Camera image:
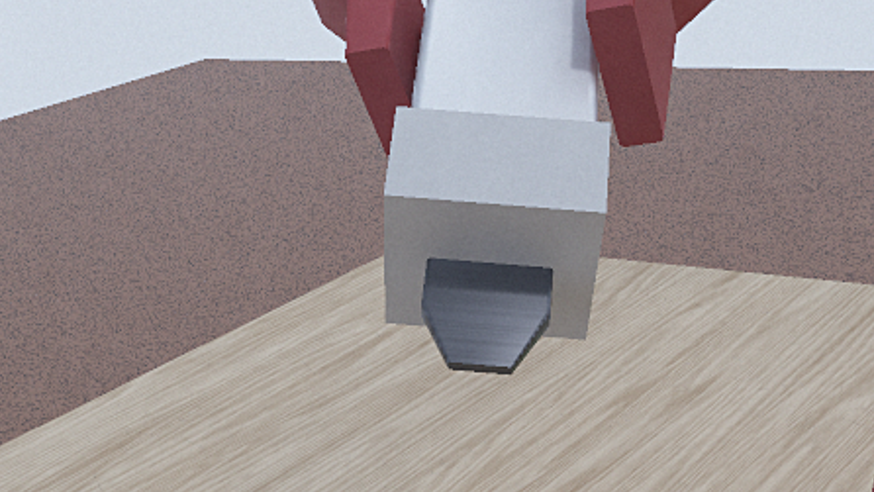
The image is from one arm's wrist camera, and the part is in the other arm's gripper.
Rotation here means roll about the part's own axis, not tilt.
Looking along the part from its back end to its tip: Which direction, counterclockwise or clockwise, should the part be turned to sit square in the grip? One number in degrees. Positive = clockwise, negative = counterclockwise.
+17

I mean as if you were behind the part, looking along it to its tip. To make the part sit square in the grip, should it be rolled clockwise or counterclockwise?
Clockwise

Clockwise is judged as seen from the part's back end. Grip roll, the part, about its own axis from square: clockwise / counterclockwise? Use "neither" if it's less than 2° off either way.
Counterclockwise
